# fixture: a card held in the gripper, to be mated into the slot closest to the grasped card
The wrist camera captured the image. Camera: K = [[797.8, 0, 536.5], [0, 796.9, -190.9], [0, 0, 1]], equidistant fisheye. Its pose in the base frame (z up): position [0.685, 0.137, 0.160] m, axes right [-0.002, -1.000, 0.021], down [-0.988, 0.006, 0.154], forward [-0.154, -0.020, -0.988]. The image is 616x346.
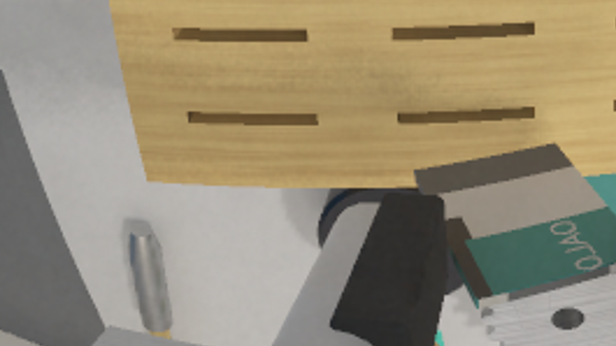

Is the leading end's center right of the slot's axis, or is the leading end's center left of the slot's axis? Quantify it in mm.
Right, 2 mm
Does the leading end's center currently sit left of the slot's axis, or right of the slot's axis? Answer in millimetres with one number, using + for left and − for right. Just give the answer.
-2
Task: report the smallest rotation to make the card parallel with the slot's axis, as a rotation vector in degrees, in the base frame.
[-14, 0, 0]
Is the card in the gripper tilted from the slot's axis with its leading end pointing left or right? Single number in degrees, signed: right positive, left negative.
-14
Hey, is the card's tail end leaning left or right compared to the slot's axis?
Right
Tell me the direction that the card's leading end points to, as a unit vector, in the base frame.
[-0.01, 0.35, -0.94]
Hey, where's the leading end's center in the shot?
x=486, y=161
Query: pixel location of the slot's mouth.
x=466, y=116
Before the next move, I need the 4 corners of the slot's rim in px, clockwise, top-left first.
x=397, y=112, x=534, y=106, x=534, y=118, x=398, y=124
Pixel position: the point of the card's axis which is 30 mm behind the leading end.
x=559, y=273
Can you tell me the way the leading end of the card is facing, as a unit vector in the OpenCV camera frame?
[-0.37, -0.13, 0.92]
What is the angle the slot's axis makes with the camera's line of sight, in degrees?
31 deg
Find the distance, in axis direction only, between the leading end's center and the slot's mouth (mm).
14 mm
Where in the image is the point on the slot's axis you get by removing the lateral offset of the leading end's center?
x=471, y=160
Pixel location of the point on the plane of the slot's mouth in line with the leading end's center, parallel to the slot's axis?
x=479, y=117
